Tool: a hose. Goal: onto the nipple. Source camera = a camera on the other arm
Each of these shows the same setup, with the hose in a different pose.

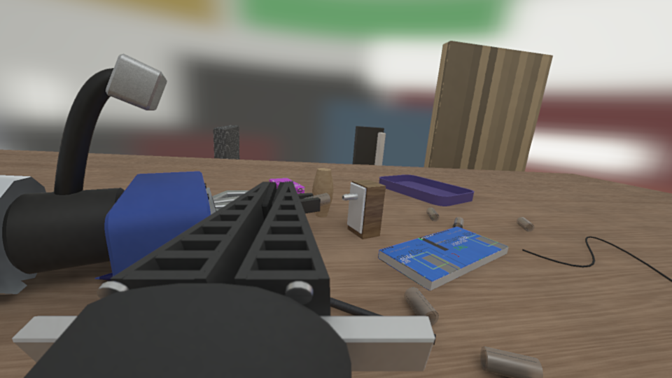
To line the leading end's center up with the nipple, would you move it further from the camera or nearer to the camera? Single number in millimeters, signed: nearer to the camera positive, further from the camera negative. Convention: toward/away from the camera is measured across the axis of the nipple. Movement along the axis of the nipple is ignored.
3
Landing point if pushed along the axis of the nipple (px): (341,197)

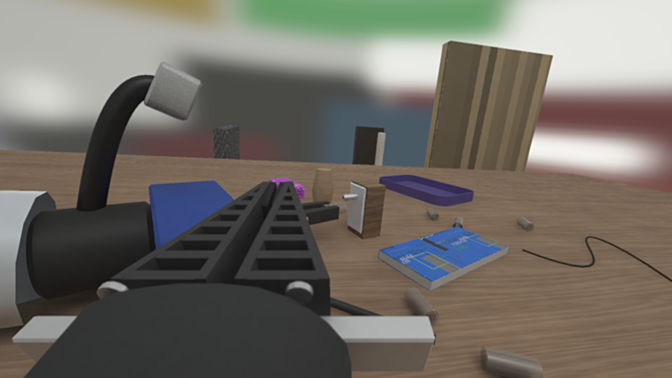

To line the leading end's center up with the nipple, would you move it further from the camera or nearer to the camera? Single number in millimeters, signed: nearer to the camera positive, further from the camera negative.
0
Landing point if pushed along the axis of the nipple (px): (344,207)
